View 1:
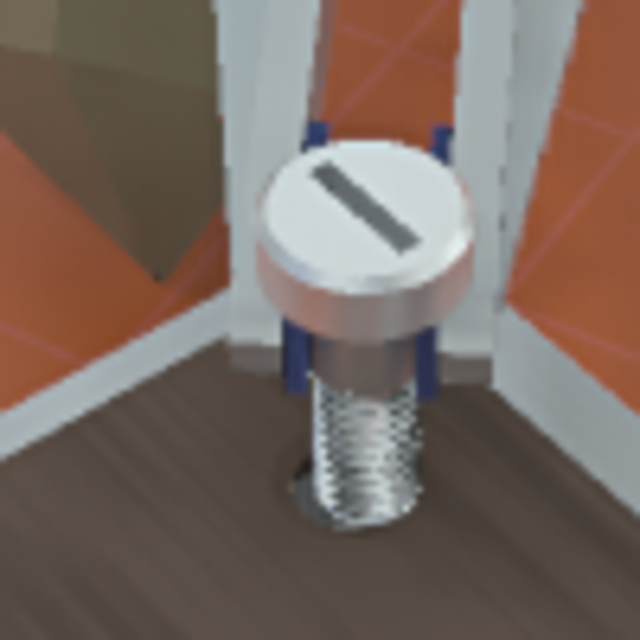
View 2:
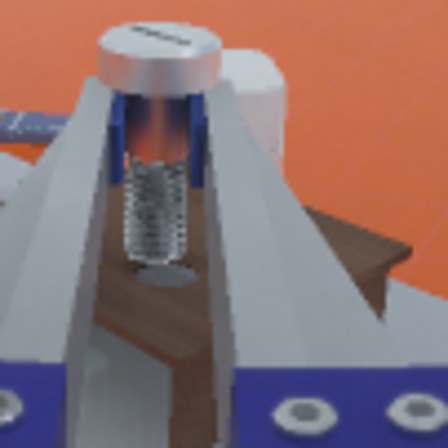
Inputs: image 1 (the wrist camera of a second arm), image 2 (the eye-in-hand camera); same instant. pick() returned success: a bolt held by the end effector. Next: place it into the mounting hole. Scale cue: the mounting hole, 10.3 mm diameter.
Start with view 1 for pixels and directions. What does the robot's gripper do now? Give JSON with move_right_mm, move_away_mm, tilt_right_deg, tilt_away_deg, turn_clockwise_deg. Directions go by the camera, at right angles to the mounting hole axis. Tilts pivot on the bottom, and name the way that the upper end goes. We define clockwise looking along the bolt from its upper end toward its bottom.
{"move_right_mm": -1.9, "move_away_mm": 2.4, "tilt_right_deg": 0, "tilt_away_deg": 0, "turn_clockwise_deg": 0}
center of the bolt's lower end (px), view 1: (366, 488)
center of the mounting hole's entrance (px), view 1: (346, 479)
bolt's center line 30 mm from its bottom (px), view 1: (364, 259)
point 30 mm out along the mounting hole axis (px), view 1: (342, 250)
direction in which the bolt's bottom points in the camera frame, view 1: [0.04, 0.74, 0.67]
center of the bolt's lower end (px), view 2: (154, 252)
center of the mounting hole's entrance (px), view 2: (167, 266)
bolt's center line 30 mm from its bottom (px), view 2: (159, 75)
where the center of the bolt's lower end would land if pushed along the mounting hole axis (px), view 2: (154, 260)
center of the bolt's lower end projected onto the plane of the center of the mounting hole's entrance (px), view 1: (367, 498)
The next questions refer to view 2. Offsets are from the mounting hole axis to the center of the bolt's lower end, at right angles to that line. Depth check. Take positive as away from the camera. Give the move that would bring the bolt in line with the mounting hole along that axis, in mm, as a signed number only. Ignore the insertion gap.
-2.2
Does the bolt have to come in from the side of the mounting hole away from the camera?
Yes
